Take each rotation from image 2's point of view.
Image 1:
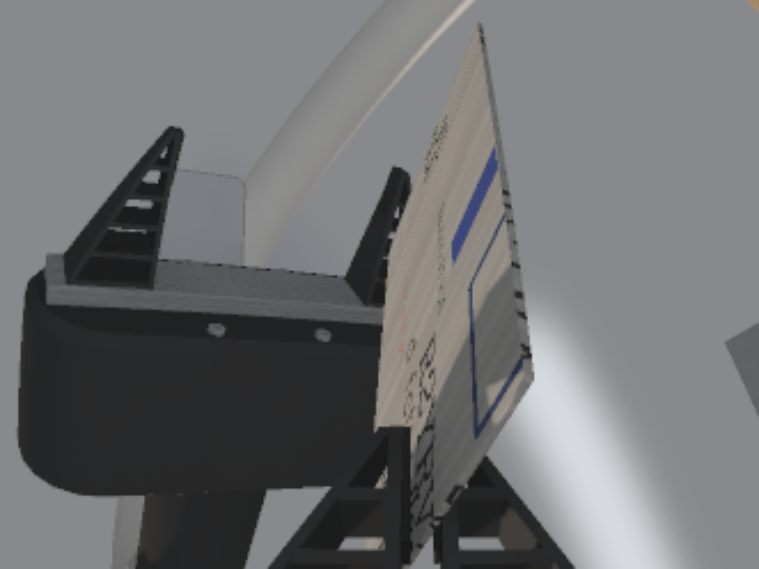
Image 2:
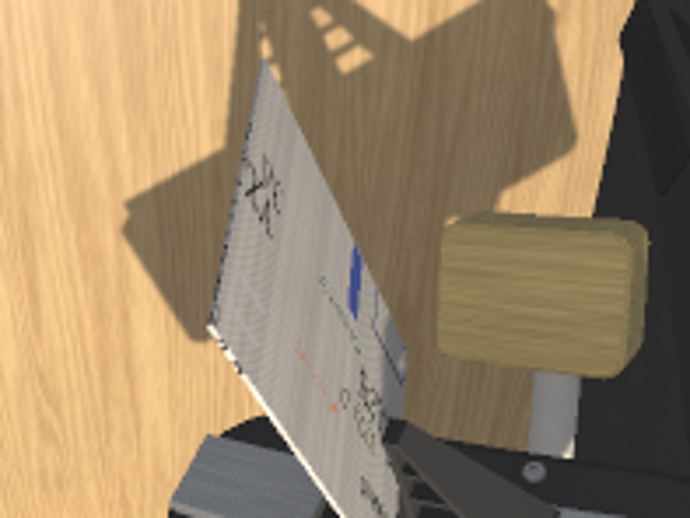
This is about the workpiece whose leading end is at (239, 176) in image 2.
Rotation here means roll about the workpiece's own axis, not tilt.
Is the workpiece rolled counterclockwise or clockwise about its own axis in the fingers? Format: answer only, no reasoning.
Counterclockwise
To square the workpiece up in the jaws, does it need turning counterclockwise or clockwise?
Clockwise
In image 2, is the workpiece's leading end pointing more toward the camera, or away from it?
Toward
